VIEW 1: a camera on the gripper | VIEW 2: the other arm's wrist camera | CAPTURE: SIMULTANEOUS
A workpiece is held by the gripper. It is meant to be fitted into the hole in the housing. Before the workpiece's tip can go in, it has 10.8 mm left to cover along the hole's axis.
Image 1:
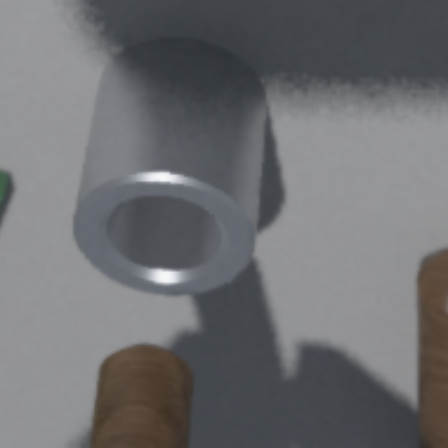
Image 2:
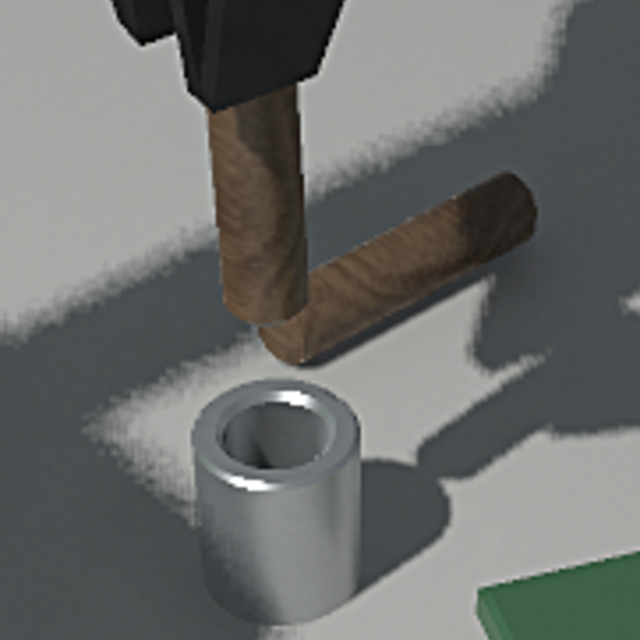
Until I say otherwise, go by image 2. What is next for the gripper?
It's lined up and straight, so guide it straight in.
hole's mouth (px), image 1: [163, 239]
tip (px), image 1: [147, 363]
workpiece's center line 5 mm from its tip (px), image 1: [140, 427]
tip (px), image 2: [267, 309]
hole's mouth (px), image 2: [275, 429]
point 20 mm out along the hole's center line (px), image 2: [264, 195]
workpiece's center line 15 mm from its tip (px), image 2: [253, 115]
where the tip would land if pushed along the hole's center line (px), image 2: [273, 429]
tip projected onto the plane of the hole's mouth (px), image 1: [164, 238]
